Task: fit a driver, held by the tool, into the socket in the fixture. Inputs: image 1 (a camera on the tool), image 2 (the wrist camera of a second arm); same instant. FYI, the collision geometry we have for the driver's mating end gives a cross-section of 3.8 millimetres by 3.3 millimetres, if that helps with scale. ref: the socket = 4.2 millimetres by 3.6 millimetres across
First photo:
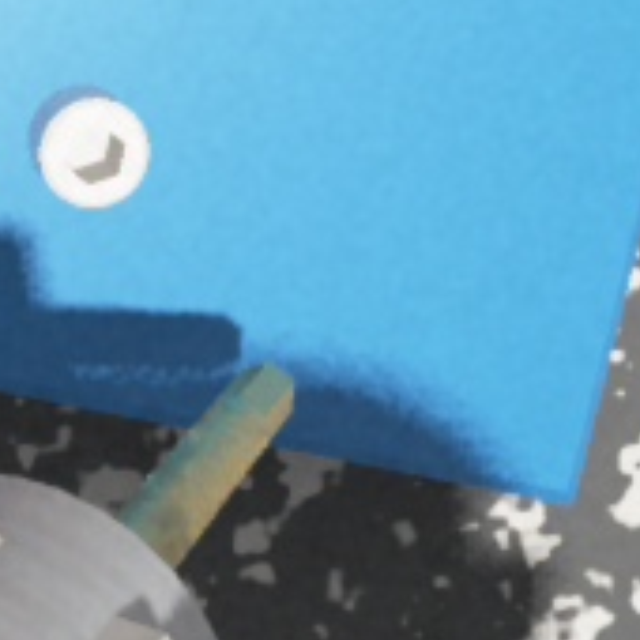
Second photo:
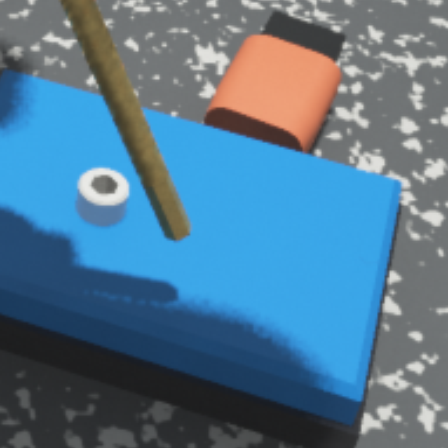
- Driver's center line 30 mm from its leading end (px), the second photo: (100, 52)
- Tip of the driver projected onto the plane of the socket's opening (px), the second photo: (171, 266)
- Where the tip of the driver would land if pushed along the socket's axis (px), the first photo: (237, 354)
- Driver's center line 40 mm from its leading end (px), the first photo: (104, 592)
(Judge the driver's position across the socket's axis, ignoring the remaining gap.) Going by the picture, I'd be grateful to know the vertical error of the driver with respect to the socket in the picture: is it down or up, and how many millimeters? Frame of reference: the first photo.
Down, 13.4 mm
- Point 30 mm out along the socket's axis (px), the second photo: (132, 20)
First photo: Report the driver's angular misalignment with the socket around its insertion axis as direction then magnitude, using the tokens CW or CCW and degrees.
CCW 9
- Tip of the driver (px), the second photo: (179, 232)
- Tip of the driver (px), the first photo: (267, 389)
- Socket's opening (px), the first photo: (95, 154)
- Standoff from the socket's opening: 6.8 mm
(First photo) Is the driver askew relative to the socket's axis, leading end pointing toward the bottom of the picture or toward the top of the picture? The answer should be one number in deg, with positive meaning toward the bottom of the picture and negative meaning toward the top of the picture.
5
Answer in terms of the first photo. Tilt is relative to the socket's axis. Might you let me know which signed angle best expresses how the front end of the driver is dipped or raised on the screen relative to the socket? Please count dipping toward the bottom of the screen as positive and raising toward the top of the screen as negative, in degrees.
+5°
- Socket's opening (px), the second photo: (104, 184)
